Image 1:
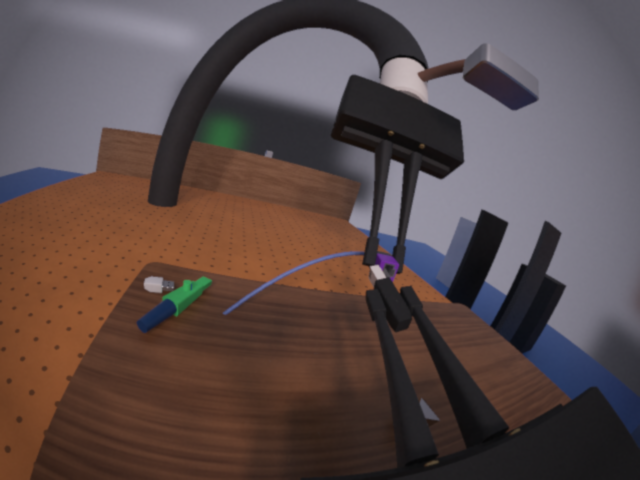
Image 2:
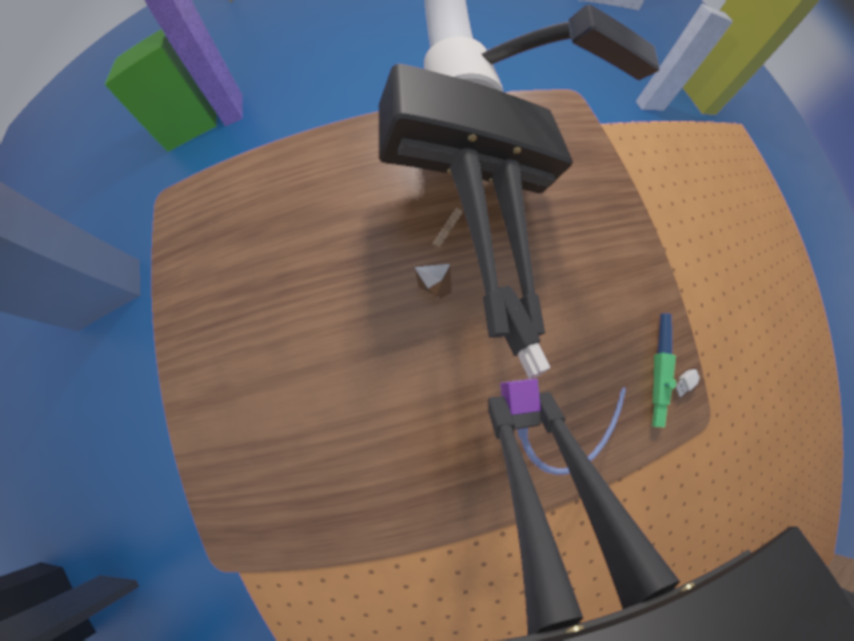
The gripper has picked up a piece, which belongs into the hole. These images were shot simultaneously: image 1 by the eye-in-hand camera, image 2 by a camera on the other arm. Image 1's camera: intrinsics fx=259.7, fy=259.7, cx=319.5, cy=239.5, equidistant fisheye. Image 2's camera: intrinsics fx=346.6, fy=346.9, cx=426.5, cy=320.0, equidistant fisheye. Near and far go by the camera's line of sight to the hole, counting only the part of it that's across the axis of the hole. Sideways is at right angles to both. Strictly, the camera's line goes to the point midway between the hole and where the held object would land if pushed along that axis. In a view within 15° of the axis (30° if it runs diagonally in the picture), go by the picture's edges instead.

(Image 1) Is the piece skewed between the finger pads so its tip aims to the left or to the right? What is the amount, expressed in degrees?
Left, 11°

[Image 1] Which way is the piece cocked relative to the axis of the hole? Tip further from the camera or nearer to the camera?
Nearer

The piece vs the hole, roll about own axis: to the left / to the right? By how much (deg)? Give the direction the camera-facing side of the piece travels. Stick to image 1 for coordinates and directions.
Left, 17°

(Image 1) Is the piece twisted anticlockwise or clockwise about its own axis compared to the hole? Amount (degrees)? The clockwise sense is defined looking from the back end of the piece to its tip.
Anticlockwise, 17°

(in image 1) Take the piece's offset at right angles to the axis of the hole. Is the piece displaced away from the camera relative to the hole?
No

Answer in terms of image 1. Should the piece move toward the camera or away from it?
away
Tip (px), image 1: [373, 271]
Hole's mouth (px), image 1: [387, 271]
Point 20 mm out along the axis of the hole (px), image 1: [395, 283]
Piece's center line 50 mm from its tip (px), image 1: [402, 322]
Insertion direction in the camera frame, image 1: [-0.06, -0.31, 0.95]
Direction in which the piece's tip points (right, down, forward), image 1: [-0.24, -0.58, 0.78]
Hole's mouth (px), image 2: [518, 381]
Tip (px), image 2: [539, 373]
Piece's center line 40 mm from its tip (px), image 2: [508, 310]
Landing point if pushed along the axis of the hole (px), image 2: [540, 378]
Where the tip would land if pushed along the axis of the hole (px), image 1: [372, 269]

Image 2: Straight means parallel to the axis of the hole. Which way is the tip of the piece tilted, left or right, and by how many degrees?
Right, 19 degrees
